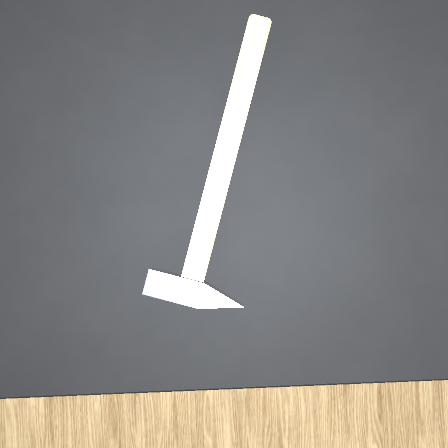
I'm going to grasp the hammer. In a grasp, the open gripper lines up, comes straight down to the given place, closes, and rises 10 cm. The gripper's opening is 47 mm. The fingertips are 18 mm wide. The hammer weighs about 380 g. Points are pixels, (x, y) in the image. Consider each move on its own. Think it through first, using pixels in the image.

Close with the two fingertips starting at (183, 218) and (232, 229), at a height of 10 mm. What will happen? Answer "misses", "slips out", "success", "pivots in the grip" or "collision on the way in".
Way in: clear.
The fingers overlap it by 8 mm from their tips.
Width at the pads: 21 mm
Once gripped, the pads press on it head-on.
Weight: about 380 g
Center of mass: (192, 268), 44 mm horizontally from the middle of where it's gripped
The pads can hold that.
Answer: success

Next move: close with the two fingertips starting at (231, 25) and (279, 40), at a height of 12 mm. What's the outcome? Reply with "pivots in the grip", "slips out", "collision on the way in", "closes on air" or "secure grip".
Way in: clear.
The fingers overlap it by 6 mm from their tips.
Width at the pads: 21 mm
Once gripped, the pads press on it head-on.
Weight: about 380 g
Center of mass: (192, 268), 228 mm horizontally from the middle of where it's gripped
That's more twist than the pads can resist.
Answer: pivots in the grip
